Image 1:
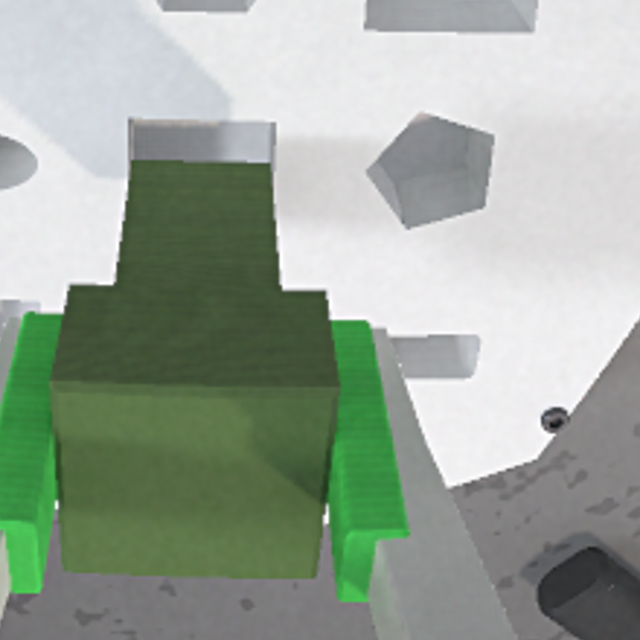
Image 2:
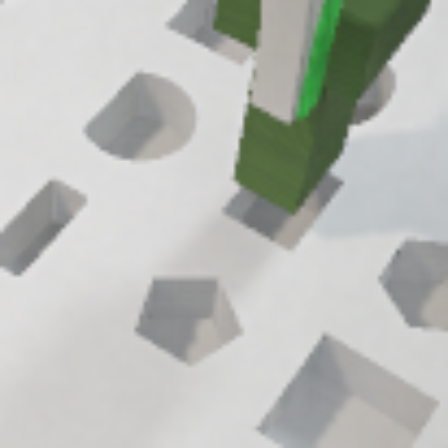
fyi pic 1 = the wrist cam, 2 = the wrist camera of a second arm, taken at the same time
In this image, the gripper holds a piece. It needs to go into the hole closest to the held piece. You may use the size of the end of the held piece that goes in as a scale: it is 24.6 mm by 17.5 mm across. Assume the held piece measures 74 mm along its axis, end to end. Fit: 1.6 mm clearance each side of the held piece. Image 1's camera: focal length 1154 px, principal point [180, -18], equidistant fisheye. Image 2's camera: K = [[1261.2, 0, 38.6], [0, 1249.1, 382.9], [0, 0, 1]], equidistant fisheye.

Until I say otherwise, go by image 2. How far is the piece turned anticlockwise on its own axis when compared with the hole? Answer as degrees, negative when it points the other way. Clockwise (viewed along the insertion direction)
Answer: 0
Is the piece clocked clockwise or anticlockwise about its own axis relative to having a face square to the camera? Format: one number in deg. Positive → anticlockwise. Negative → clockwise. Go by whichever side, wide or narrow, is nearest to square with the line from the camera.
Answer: -20
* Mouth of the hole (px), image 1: [200, 169]
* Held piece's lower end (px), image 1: [199, 203]
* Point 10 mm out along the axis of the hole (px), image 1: [200, 195]
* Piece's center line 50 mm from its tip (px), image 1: [195, 376]
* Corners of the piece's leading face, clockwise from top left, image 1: [131, 159], [270, 162], [265, 246], [132, 243]
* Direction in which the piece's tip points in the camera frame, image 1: [0.03, -0.32, 0.95]
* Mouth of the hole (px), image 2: [283, 196]
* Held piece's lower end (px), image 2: [288, 166]
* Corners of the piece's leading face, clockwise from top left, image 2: [282, 119], [342, 152], [294, 215], [232, 180]
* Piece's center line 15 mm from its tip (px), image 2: [297, 128]
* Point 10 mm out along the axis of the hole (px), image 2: [289, 172]
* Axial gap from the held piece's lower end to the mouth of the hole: 12 mm
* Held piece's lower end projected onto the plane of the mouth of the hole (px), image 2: [281, 194]
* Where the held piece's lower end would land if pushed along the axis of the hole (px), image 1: [200, 172]
